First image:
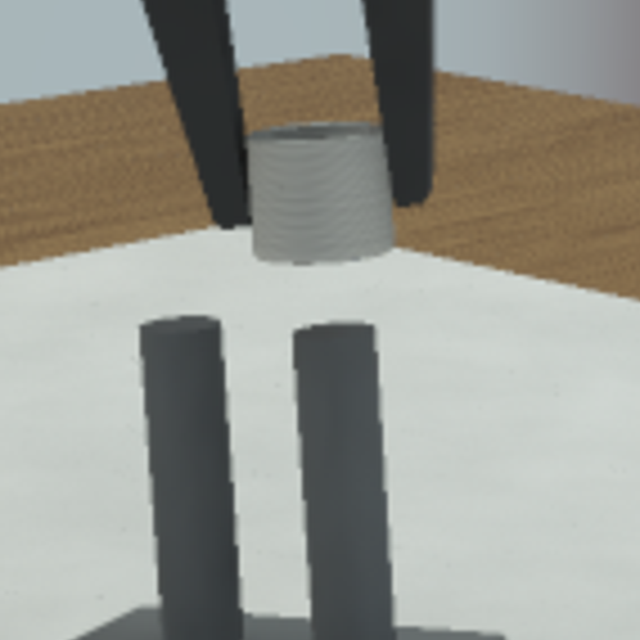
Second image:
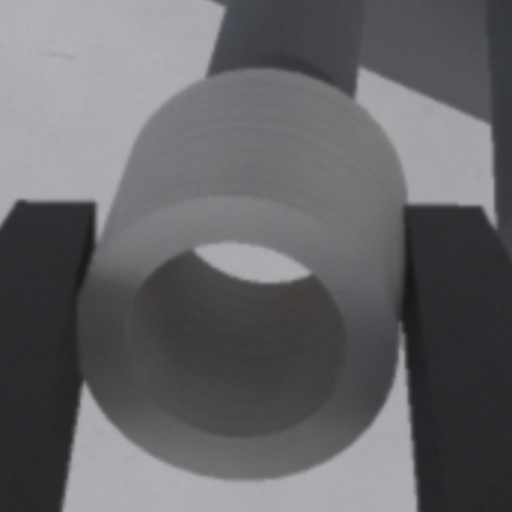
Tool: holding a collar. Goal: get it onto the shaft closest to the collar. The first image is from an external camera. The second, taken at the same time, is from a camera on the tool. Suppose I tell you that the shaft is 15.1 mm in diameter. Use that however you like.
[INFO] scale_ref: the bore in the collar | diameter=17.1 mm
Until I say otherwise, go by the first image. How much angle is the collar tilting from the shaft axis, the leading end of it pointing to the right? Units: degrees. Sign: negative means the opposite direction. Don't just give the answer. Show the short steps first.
Leading end at (324, 252)
20 mm back along its center line: (317, 141)
If it were straight, that would be at (316, 141)
The difference has a component of 0.7 px to the right
At about 5.66 px/mm, that's 0.7 / 5.66 = 0.1 mm
Its tail end leans asin(0.1 / 20) = 0° that way
Answer: 0
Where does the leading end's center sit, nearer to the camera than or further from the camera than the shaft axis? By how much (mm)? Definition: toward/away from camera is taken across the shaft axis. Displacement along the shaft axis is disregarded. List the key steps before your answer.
The first image: leading end at (324, 252), shaft at (333, 330)
The second image: leading end at (265, 196), shaft at (273, 124)
Let g be the gap along the axis, d the offset away from the first image's camera, and s the offset to the right in the first image
s ≈ -0.8 mm
In the first image it looks 14.2 mm out along the axis: 0.98 g + 0.19 d = 14.2
In the second image it looks 6.2 mm out along the axis: 0.47 g + 0.85 d + 0.25 s = 6.2
Solving: g = 14.6 mm, d = -0.5 mm
Answer: 0.5 mm nearer
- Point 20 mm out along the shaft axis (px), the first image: (326, 221)
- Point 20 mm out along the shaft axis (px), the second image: (251, 236)
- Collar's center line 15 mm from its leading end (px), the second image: (245, 293)
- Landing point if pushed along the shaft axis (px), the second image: (280, 118)
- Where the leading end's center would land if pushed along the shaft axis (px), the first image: (329, 331)
